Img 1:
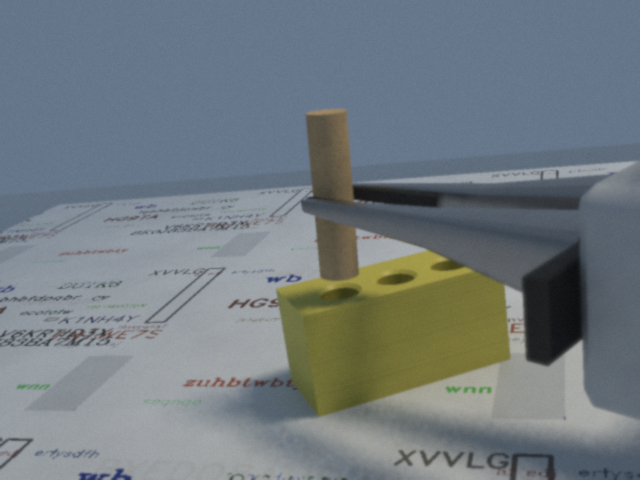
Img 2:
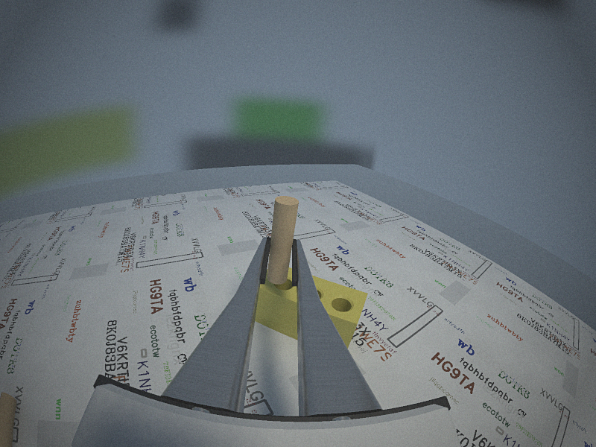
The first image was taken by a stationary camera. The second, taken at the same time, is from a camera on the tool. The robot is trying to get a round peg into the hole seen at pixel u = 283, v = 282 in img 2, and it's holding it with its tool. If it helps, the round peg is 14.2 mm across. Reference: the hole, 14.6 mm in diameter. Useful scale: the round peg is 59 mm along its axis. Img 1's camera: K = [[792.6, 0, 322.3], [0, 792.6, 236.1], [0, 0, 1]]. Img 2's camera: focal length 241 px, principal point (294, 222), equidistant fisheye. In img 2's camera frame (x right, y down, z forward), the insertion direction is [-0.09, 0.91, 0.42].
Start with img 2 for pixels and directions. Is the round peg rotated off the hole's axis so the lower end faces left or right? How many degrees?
3° left
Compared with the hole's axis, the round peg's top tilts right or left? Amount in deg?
3° right
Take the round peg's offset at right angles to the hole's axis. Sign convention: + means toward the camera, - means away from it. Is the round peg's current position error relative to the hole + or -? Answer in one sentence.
The error is +.
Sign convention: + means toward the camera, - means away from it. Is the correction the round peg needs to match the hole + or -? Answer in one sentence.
The correction is -.
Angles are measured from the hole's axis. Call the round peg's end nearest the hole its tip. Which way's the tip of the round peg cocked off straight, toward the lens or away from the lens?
Away
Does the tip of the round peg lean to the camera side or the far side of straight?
It leans to the far side, by 2°.
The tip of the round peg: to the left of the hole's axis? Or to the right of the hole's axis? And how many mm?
5.1 mm left
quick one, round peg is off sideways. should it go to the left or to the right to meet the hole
to the right
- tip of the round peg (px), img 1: (339, 274)
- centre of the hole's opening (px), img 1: (339, 291)
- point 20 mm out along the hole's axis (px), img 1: (331, 240)
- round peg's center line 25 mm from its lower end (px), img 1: (334, 207)
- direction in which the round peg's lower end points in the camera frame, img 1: [0.08, 0.96, 0.27]
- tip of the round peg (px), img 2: (277, 277)
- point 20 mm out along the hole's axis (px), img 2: (285, 260)
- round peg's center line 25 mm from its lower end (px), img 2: (280, 248)
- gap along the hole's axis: 9.6 mm
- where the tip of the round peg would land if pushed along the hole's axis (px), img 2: (276, 287)
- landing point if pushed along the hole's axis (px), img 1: (343, 298)
